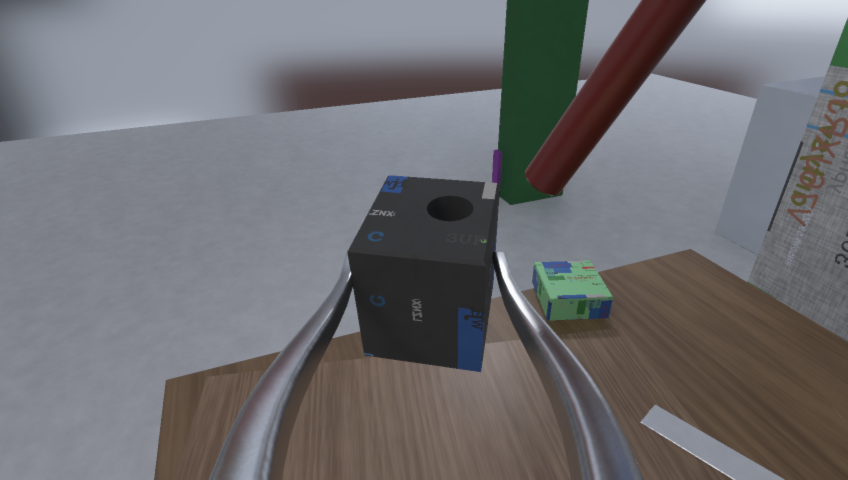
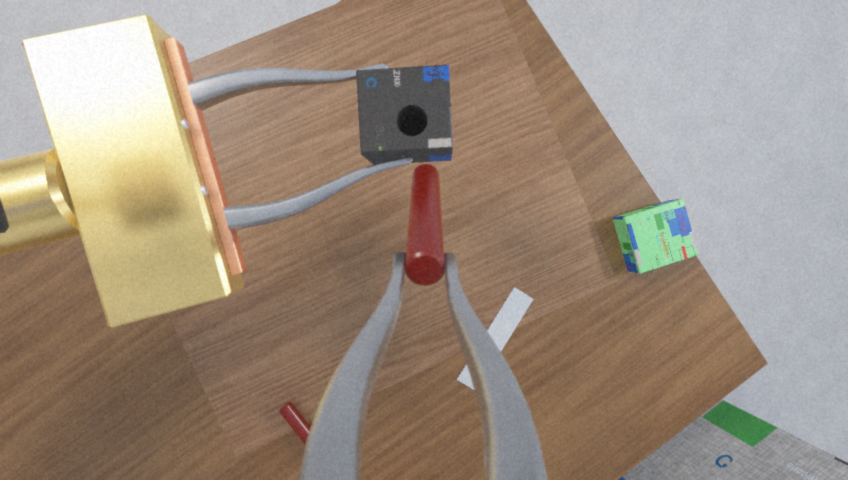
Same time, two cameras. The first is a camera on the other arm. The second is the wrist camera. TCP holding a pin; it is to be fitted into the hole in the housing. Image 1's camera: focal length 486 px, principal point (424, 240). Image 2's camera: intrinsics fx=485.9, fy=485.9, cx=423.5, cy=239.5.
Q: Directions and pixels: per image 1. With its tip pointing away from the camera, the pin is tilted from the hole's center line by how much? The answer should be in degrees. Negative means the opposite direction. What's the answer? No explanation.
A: 1
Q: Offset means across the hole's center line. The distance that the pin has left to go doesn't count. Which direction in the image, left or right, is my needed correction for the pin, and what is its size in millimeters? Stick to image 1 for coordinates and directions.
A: Left, 30 mm
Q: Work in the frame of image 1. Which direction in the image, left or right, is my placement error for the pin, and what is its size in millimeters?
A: Right, 30 mm
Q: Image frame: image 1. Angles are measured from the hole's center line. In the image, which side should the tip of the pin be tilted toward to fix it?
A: Right
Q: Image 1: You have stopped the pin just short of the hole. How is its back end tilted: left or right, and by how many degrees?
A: Right, 26°
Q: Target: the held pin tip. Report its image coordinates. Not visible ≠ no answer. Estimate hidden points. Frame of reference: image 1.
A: (541, 183)
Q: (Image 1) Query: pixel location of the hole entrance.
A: (450, 208)
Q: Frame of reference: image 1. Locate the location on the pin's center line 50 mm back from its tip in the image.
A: (642, 42)
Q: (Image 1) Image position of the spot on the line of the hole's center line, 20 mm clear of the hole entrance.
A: (449, 155)
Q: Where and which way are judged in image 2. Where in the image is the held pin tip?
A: (425, 176)
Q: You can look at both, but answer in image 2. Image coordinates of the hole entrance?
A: (411, 120)
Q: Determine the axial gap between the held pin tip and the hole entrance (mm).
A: 9 mm
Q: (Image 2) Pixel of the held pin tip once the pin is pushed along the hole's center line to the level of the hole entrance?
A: (426, 177)
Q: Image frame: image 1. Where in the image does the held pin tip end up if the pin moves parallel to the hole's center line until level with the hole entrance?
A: (538, 205)
